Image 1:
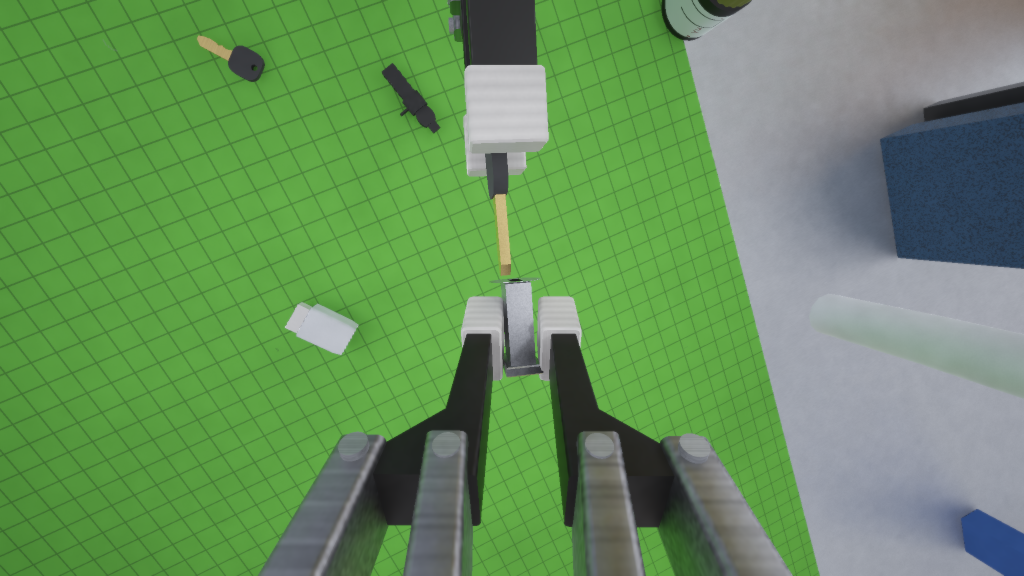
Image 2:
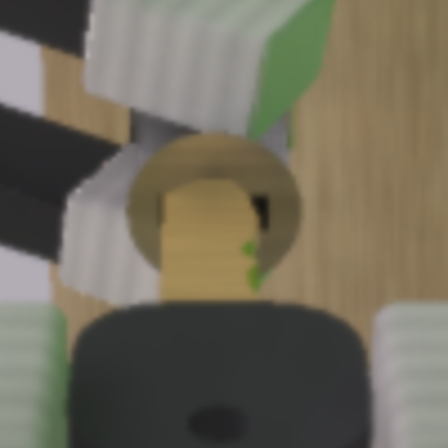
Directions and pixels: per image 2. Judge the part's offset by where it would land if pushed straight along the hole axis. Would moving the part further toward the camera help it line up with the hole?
No
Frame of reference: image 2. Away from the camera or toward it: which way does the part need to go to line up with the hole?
away
